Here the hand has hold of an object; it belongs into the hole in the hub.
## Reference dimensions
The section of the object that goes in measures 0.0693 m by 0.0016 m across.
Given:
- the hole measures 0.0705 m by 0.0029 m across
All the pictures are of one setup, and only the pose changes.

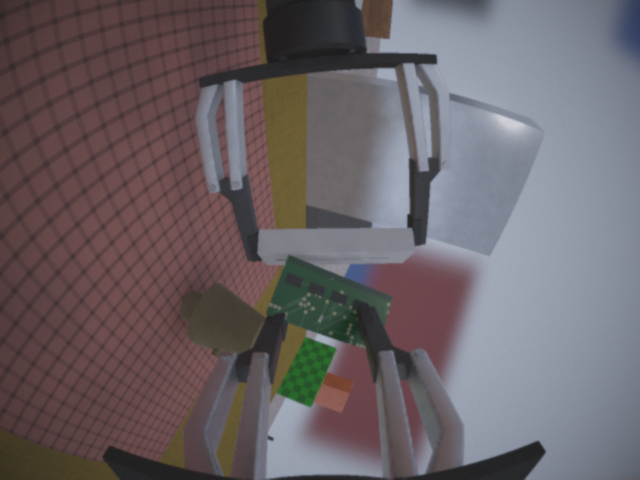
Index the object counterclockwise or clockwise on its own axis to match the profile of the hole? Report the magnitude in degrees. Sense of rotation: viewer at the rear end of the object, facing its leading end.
16° counterclockwise
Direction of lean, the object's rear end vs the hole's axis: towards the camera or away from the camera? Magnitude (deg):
2° towards
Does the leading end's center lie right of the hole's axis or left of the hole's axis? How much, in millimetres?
6.8 mm right
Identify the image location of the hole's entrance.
(331, 259)
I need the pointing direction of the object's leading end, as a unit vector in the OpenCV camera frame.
[0.33, -0.89, 0.31]

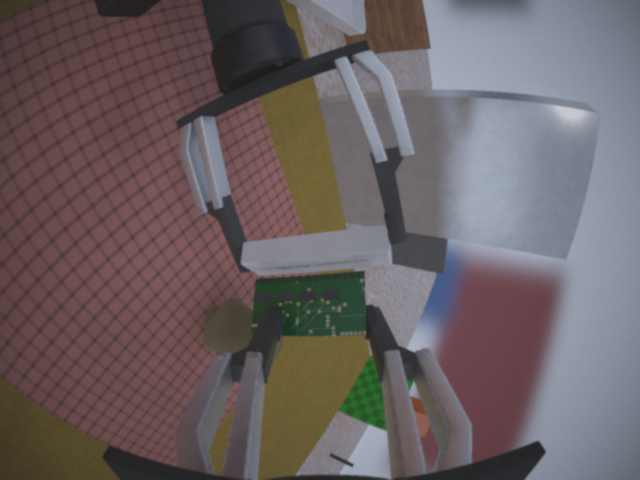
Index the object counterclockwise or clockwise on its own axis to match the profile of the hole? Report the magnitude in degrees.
1° counterclockwise
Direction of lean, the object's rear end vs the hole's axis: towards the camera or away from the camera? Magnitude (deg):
0°
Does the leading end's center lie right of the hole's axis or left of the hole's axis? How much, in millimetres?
1.9 mm left
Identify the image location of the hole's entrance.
(310, 265)
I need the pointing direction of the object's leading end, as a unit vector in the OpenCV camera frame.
[0.02, -0.91, 0.41]

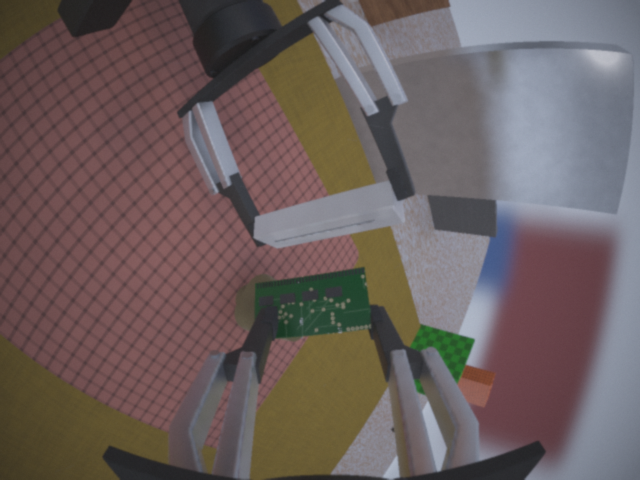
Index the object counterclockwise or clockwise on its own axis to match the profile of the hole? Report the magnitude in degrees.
16° counterclockwise
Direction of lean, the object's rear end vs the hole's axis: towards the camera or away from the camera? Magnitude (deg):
9° towards
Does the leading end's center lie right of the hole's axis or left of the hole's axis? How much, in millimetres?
7.9 mm left
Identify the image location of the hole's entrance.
(320, 232)
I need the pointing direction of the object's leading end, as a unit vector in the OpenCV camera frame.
[-0.06, -0.88, 0.47]

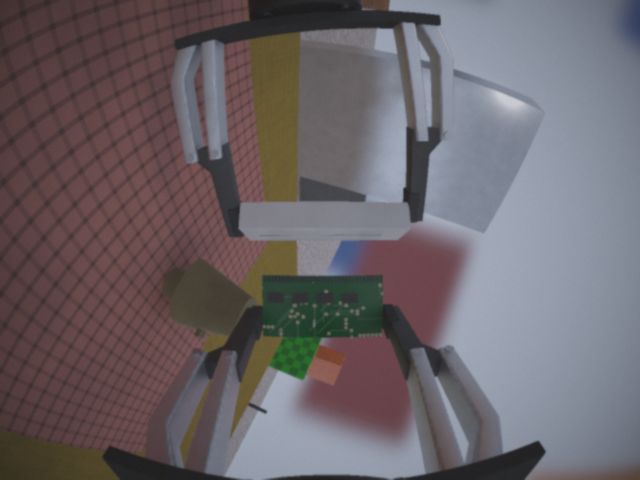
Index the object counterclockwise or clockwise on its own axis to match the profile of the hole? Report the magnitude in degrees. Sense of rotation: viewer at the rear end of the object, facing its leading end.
1° clockwise
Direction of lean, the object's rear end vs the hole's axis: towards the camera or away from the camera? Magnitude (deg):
9° away
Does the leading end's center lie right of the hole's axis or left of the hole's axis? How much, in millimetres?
1.6 mm right
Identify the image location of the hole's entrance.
(319, 235)
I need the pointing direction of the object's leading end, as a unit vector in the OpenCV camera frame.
[0.00, -1.00, 0.06]

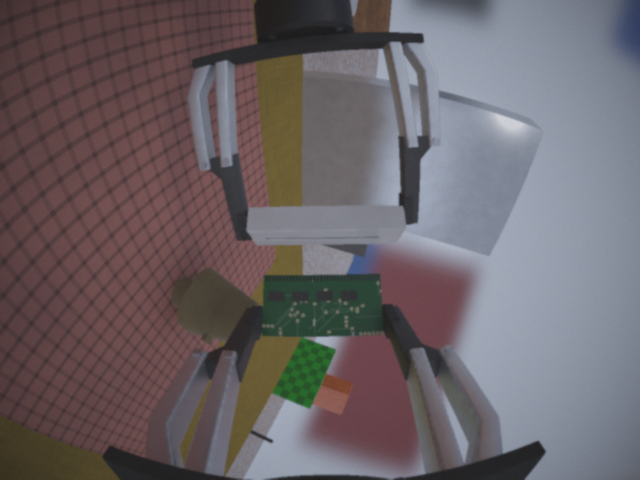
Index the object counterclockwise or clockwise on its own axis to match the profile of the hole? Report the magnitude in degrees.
0°
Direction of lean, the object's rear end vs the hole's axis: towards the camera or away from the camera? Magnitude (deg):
0°
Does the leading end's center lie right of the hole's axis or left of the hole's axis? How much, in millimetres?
0.0 mm
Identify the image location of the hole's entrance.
(321, 238)
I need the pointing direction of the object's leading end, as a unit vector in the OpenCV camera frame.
[-0.01, -0.94, 0.33]

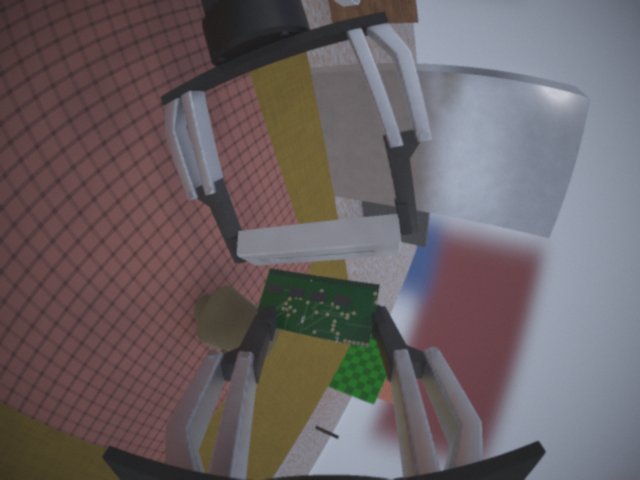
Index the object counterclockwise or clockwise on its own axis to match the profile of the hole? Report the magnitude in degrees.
1° counterclockwise
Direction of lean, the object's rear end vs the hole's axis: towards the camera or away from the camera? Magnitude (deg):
6° towards
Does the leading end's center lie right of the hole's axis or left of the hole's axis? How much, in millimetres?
5.0 mm right
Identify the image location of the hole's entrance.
(313, 256)
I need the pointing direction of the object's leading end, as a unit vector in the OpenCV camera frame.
[0.23, -0.88, 0.41]

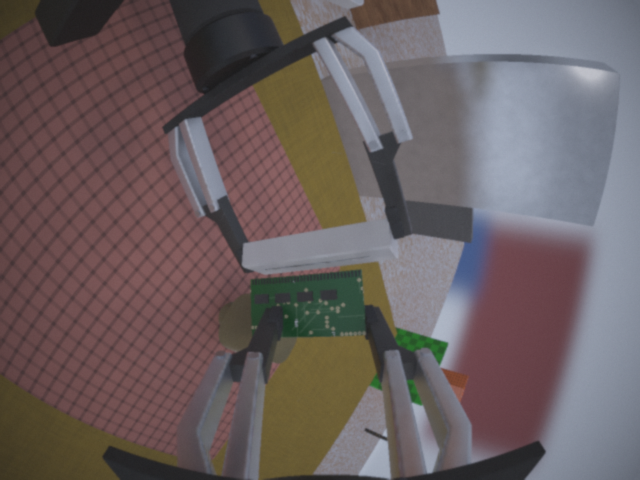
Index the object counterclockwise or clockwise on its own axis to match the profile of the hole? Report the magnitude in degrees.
7° counterclockwise
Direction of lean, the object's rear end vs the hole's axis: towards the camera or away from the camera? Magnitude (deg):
4° away
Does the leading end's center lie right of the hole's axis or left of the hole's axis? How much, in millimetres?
5.6 mm left
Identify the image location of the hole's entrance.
(312, 264)
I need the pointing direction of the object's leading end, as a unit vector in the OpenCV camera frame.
[-0.05, -0.97, 0.25]

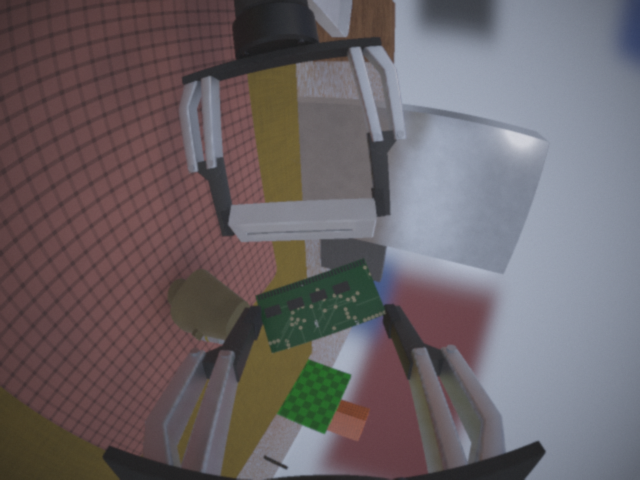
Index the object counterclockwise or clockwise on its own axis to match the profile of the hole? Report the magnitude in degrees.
0°
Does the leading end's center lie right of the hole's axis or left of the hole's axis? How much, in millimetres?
8.0 mm right
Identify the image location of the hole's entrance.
(297, 232)
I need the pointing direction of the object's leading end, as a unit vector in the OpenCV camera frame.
[-0.32, -0.86, 0.40]
